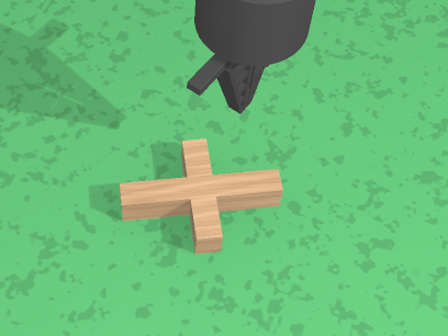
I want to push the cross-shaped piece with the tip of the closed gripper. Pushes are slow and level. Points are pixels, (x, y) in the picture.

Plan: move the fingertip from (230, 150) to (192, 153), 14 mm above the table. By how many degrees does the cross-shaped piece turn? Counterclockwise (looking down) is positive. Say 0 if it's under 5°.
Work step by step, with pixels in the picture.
In the picture, it goes mostly left.
The center of mass is at (200, 194).
The push's line passes above the center of mass.
Pushing left, above the center of mass, turns it counterclockwise.
Answer: 21
